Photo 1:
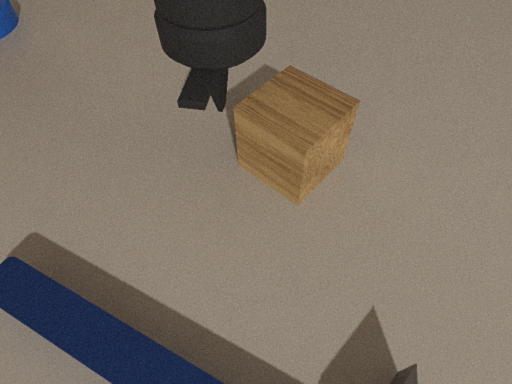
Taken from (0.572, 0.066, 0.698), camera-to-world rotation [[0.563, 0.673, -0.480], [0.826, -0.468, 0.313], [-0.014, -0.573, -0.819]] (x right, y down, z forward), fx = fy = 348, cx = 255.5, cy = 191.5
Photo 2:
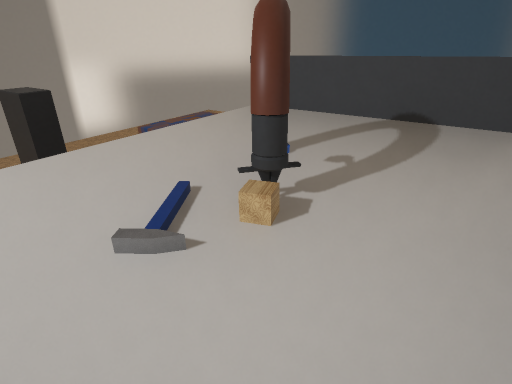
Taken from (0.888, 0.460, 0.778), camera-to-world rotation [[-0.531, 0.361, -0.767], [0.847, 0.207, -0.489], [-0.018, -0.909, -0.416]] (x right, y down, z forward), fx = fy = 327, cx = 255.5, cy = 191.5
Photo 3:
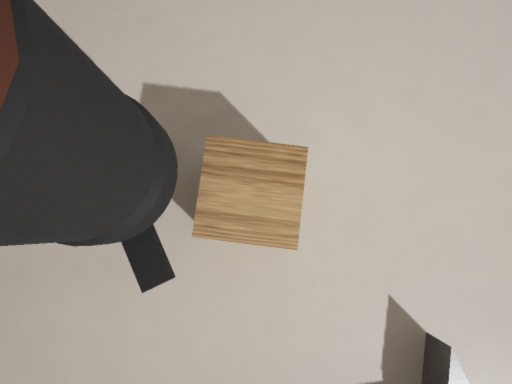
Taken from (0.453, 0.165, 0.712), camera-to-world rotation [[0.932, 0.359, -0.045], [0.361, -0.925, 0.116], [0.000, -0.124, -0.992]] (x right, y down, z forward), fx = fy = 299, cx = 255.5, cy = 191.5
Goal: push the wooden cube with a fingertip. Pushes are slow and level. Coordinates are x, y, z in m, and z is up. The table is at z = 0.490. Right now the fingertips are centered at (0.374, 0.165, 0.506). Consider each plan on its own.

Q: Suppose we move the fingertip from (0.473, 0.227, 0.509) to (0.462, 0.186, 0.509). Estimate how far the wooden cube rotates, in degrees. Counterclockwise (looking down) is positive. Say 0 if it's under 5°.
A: -18

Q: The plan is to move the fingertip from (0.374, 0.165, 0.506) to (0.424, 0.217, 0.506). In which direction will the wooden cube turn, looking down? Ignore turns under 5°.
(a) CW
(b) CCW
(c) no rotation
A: a

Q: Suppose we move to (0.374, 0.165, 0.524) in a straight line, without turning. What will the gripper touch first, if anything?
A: Nothing

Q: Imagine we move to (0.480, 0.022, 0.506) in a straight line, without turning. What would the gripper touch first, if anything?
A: The hammer
